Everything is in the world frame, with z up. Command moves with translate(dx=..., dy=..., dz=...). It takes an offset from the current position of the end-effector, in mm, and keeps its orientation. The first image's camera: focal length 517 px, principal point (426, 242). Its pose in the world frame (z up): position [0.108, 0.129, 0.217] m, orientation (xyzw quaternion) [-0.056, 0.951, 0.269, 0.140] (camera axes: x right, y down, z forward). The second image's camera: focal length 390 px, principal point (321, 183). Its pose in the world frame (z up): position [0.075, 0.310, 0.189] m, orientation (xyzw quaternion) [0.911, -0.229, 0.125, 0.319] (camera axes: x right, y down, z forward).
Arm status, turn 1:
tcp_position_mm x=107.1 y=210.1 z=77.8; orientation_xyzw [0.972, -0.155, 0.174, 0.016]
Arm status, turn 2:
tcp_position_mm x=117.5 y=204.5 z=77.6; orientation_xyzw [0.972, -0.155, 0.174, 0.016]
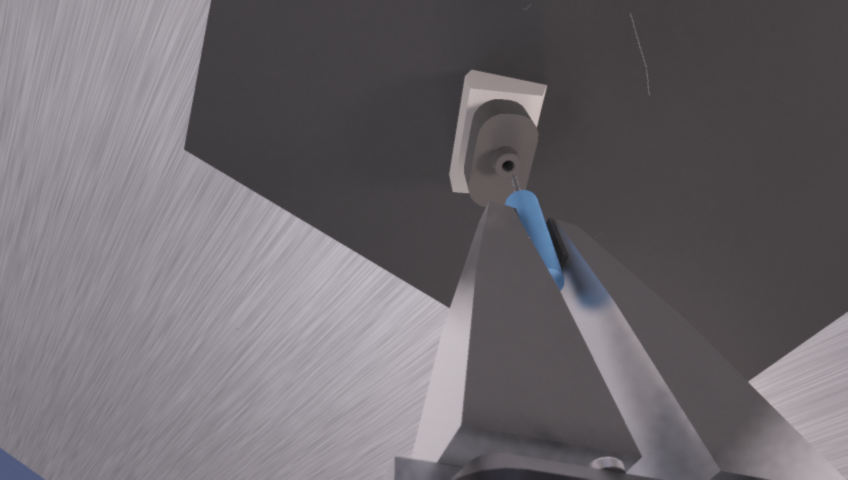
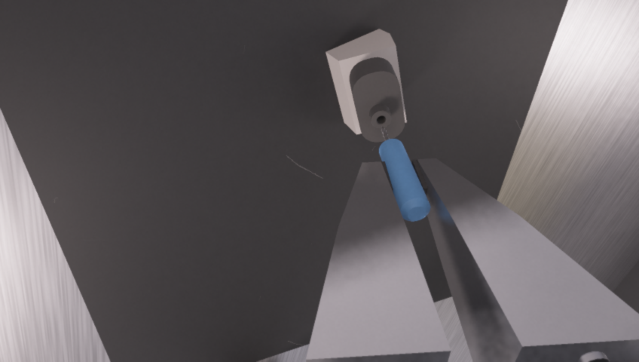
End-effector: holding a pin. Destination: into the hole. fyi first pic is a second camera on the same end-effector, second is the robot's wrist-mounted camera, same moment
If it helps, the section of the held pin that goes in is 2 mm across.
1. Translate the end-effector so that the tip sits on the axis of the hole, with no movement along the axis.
translate(dx=0.6, dy=-0.2, dz=0.2)
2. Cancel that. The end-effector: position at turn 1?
x=107.1 y=210.1 z=77.8
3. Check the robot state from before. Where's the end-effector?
x=117.5 y=204.5 z=77.6
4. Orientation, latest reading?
[0.972, -0.155, 0.174, 0.016]
